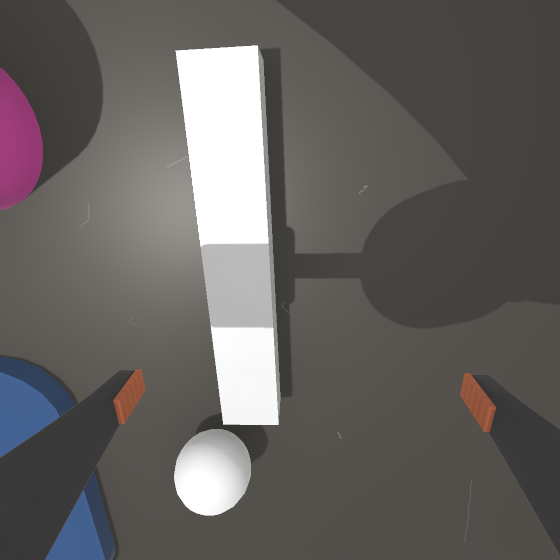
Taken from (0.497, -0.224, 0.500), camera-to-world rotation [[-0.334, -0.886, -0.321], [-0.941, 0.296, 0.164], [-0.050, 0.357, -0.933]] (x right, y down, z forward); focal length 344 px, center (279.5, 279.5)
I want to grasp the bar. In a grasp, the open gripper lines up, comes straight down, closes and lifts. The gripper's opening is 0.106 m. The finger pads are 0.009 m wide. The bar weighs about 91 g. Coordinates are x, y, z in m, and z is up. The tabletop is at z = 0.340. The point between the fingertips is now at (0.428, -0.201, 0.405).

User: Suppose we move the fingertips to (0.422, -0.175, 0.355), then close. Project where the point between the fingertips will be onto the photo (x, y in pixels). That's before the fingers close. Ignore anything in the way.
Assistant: (251, 339)

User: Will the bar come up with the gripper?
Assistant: Yes.
